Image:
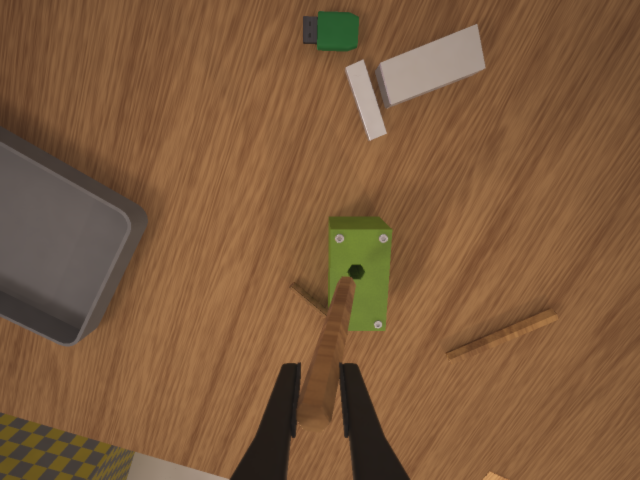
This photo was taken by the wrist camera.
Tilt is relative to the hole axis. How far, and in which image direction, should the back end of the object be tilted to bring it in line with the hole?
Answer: 11° to the right

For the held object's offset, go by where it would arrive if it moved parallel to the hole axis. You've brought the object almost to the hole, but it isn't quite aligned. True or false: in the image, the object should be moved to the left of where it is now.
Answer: False

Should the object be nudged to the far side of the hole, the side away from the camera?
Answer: Yes
